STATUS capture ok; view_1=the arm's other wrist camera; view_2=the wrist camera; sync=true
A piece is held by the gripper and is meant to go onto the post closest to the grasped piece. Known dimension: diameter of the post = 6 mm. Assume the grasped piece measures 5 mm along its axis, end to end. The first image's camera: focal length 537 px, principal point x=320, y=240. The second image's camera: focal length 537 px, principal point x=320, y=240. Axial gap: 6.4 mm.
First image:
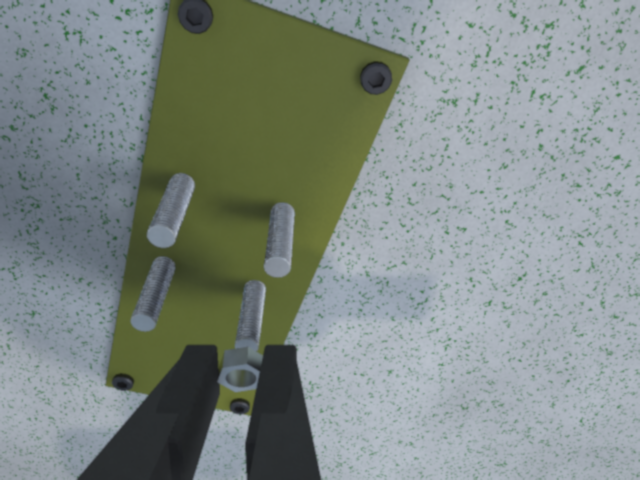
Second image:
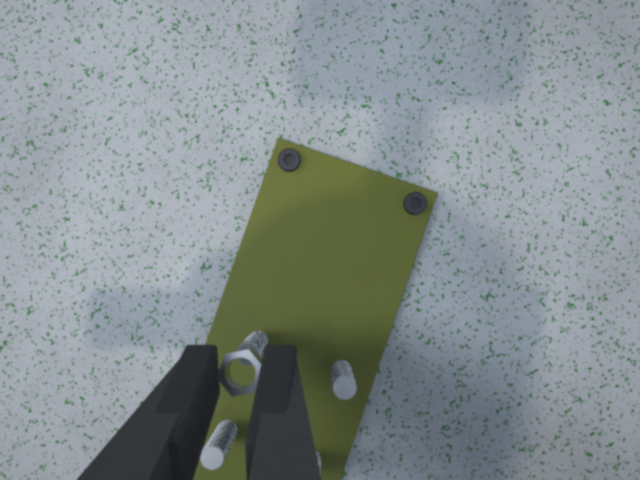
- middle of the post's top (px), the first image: x=246, y=347
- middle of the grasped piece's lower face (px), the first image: x=242, y=359
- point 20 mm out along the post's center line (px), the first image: x=236, y=417
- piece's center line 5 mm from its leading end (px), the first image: x=241, y=378
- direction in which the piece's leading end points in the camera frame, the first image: [-0.05, -0.65, 0.76]
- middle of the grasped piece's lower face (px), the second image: x=244, y=370
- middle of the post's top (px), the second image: x=248, y=354
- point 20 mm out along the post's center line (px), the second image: x=235, y=370
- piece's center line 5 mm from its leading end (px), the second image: x=240, y=373
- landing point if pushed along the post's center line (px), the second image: x=248, y=365
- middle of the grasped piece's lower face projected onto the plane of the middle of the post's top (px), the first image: x=245, y=339
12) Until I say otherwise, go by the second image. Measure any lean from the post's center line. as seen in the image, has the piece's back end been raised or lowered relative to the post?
it's been raised.
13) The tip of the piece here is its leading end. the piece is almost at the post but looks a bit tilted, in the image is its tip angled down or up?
its tip is angled down.
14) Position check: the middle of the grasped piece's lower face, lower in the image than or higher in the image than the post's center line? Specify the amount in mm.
2.7 mm lower
